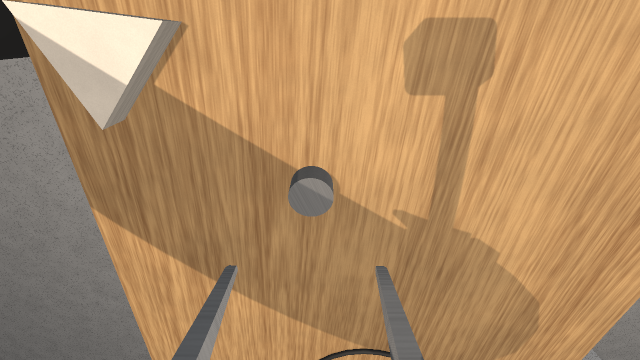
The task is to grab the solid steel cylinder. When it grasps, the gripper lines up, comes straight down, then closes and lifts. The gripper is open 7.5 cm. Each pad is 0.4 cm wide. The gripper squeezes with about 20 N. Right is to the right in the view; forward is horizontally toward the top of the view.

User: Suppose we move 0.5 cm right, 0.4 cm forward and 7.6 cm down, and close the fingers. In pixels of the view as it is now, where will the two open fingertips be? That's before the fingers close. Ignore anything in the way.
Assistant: [269, 189] and [366, 190]

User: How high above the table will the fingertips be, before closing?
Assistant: 1.1 cm

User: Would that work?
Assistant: Yes.
